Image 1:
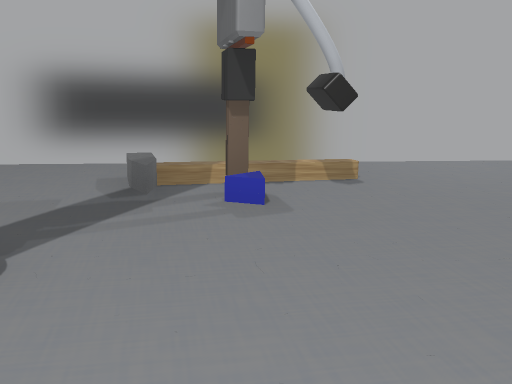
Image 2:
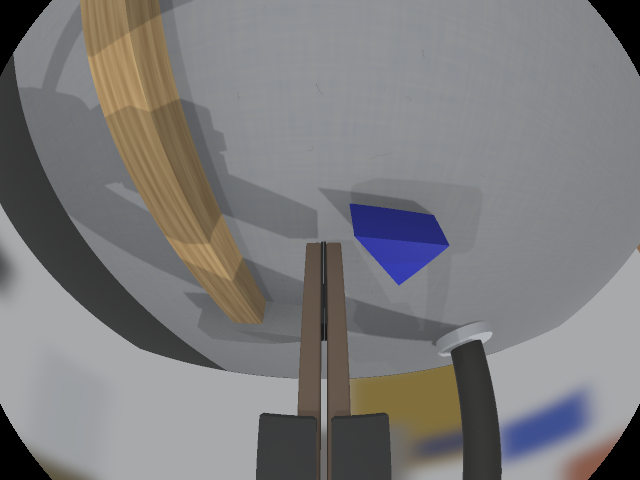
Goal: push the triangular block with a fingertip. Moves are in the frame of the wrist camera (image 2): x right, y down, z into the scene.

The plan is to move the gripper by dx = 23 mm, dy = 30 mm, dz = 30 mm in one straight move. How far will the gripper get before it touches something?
All the way

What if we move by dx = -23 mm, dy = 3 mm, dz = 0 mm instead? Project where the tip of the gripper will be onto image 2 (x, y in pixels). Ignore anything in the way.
(278, 260)

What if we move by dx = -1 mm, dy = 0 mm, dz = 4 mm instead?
(321, 254)
